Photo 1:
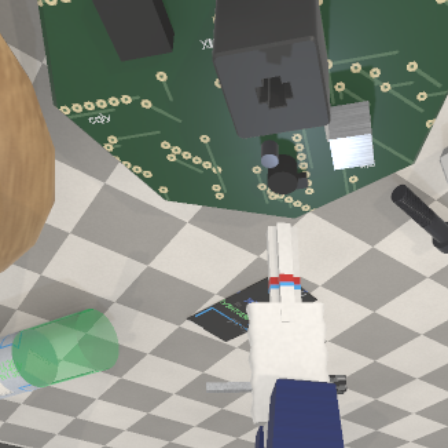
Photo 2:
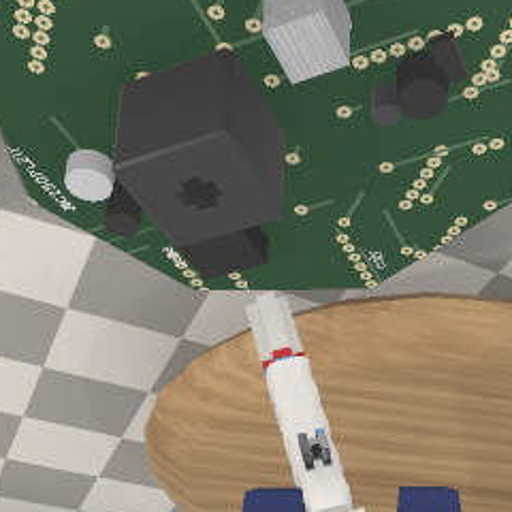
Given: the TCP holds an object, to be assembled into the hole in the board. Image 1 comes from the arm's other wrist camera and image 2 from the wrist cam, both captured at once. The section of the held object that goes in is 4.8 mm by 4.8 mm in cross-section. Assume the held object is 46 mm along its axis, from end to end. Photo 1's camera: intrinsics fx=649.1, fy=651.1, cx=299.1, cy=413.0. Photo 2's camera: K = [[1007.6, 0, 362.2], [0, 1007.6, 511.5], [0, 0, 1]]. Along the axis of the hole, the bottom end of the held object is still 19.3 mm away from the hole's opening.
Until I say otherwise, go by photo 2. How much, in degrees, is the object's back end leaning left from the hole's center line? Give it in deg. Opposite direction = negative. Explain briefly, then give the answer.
Tip at (266, 306)
20 mm back along its center line: (308, 444)
If it were straight, that would be at (261, 459)
The difference has a component of 44.4 px right
At about 9.38 px/mm, that's 44.4 / 9.38 = 4.7 mm
Its back end leans asin(4.7 / 20) = 14° that way, so its tip points left
Final answer: -14
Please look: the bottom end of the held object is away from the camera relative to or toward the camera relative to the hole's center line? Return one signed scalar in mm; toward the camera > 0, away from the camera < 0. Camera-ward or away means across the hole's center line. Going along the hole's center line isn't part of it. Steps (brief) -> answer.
Photo 2: tip at (266, 306), hole at (199, 195)
Photo 1: tip at (281, 229), hole at (274, 93)
Let g be the gap along the axis, d the offset away from photo 2's camera, and s the offset to the right in photo 2
s ≈ 8.7 mm
In photo 2 it looks 11.4 mm out along the axis: 0.74 g + 0.67 d - 0.03 s = 11.4
In photo 1 it looks 1.3 mm across the axis (right is positive): -0.95 d - 0.3 s = 1.3
Solving: g = 19.5 mm, d = -4.1 mm
Final answer: 4.1
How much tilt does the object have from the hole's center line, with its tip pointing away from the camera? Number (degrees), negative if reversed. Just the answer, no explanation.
8
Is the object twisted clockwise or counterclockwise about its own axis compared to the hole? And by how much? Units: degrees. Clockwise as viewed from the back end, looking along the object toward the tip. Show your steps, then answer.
Across its tip, its midline runs from (246, 311) to (286, 301)
Matched to the hole, that would run from (249, 315) to (284, 297)
So it's rolled about 20° clockwise
Final answer: Clockwise, 20°
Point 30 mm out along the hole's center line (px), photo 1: (273, 242)
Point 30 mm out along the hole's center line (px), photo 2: (184, 399)
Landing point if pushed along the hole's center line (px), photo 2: (271, 178)
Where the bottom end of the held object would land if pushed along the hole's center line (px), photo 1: (281, 141)
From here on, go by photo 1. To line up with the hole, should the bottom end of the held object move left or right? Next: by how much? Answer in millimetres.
Left, 1.2 mm
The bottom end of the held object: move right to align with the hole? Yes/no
No
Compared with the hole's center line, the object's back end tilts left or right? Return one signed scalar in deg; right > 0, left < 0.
3
